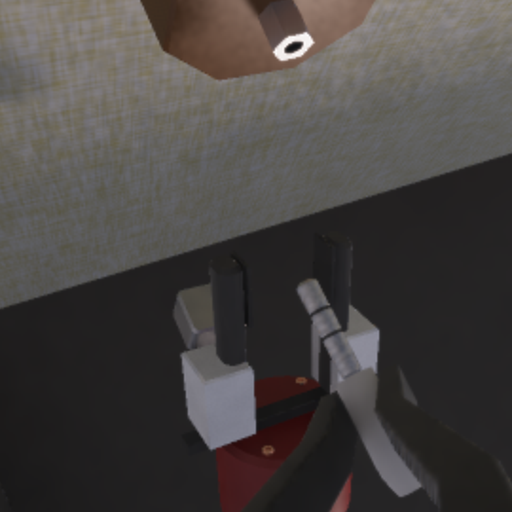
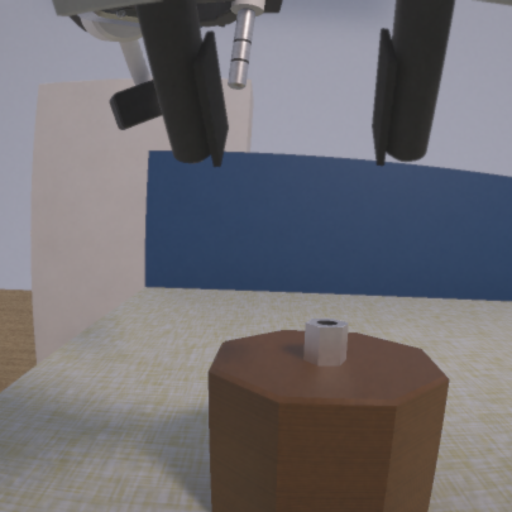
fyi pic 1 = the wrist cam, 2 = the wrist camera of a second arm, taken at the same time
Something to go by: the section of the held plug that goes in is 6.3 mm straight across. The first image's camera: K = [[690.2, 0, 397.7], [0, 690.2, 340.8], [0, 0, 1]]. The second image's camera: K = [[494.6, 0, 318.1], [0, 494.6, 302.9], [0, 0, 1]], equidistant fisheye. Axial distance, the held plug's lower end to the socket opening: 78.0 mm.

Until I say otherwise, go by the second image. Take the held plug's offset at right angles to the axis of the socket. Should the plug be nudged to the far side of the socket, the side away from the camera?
No

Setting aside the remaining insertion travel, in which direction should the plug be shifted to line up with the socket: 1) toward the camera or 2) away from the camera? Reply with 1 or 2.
1

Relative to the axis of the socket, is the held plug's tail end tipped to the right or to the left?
Right

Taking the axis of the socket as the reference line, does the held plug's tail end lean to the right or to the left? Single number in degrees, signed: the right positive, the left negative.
2

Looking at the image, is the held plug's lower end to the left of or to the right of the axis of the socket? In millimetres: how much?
Left, 34.7 mm

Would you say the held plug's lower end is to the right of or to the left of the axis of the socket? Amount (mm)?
Left, 34.7 mm

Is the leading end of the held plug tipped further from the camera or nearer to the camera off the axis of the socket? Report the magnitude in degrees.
Nearer, 2°

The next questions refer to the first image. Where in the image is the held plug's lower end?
(305, 282)

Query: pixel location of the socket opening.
(293, 47)

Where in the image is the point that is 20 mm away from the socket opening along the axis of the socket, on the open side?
(318, 101)

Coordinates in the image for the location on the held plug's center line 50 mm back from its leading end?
(385, 439)

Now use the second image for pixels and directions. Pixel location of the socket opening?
(327, 322)

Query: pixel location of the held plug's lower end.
(236, 87)

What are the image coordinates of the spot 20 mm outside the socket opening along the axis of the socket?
(331, 262)

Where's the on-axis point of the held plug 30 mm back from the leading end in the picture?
(247, 10)

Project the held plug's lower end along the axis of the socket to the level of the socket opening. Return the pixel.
(225, 311)

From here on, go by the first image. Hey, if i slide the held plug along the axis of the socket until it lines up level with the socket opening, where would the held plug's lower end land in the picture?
(197, 40)

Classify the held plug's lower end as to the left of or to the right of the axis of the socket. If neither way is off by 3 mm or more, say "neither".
Left
